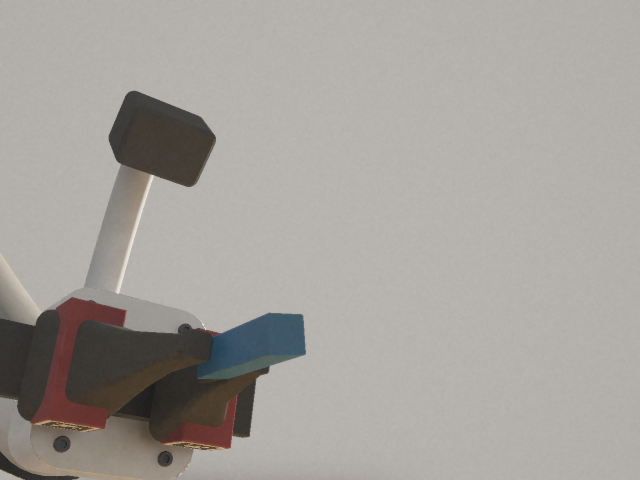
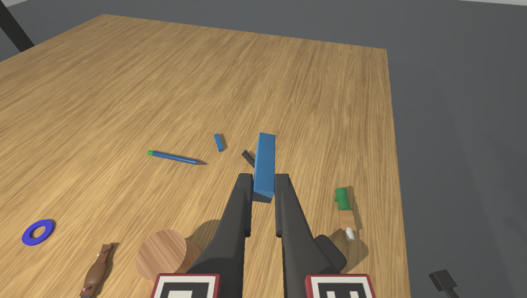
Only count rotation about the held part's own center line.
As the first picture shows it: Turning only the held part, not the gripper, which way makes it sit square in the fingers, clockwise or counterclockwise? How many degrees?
clockwise, 10 degrees
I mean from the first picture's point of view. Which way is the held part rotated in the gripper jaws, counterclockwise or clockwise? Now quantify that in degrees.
counterclockwise, 10 degrees
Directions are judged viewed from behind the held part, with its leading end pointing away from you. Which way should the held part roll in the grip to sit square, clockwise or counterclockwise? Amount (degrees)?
counterclockwise, 10 degrees
